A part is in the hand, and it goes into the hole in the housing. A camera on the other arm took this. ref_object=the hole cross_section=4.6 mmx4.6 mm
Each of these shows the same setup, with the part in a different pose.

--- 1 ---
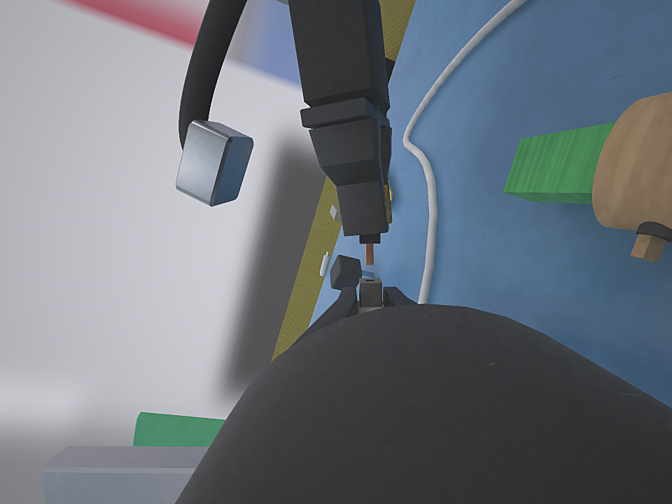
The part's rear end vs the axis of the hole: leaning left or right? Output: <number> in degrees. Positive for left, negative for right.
0
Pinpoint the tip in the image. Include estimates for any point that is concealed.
(369, 264)

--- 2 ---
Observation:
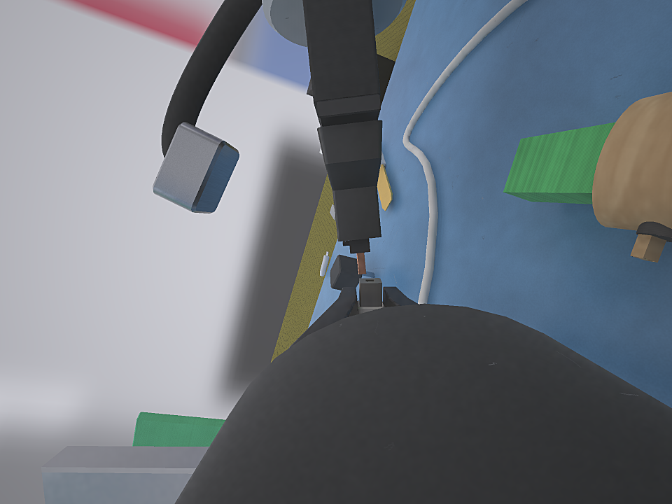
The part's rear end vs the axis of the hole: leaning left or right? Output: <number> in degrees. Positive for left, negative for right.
+5
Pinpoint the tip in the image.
(362, 273)

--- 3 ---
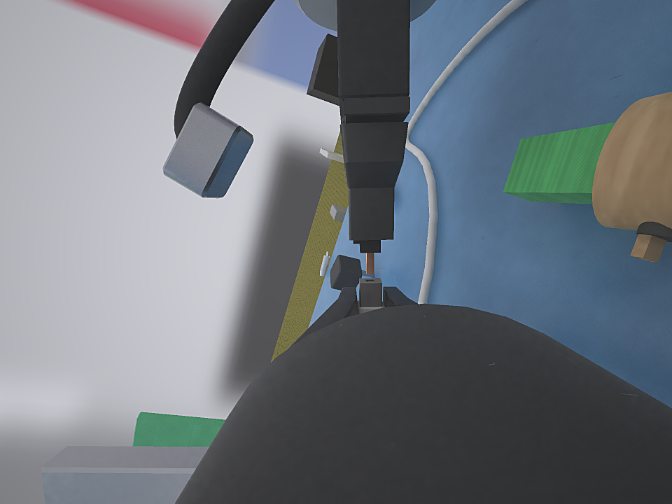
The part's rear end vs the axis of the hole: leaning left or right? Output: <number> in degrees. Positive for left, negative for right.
0
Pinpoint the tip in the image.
(370, 273)

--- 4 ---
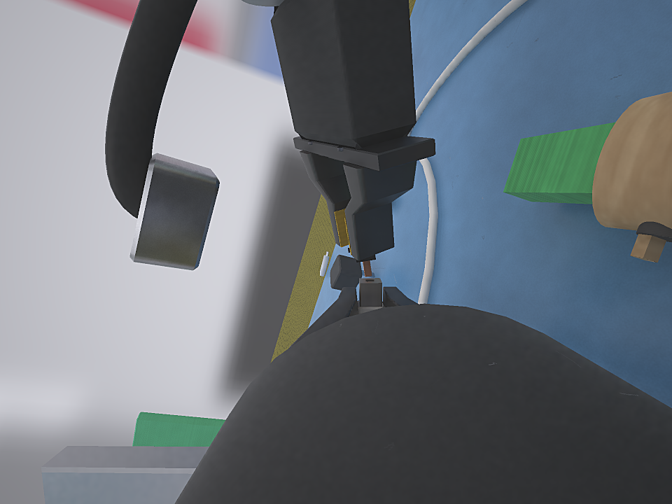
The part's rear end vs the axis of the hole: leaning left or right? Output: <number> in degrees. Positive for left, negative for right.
+7
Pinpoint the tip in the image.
(368, 274)

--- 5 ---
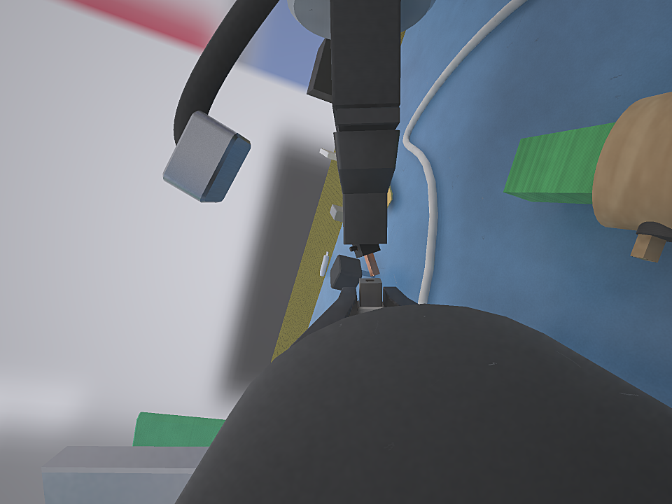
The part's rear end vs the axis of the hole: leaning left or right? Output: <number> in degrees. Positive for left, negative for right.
+18
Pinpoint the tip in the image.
(375, 275)

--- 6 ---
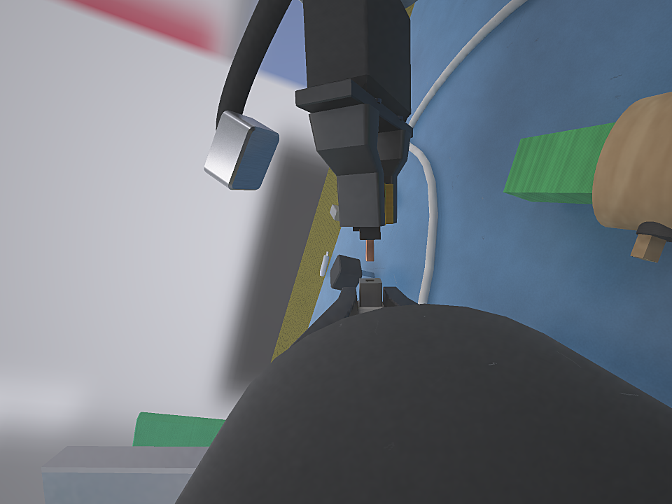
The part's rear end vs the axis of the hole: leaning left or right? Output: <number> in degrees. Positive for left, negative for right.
0
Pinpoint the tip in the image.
(369, 260)

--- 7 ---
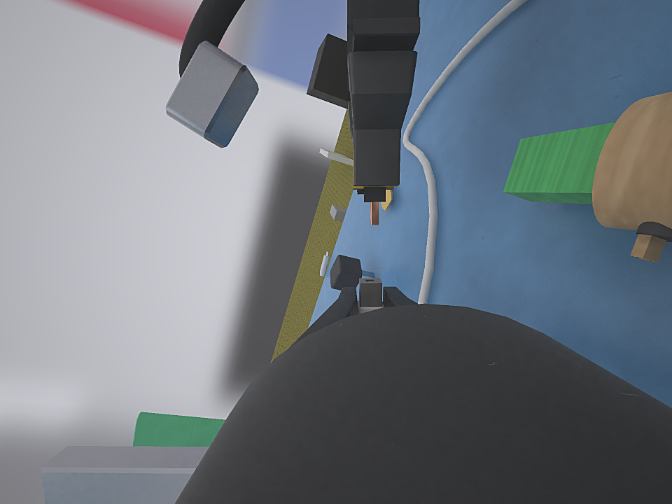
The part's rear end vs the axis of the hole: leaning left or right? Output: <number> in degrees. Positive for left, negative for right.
0
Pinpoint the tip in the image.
(374, 224)
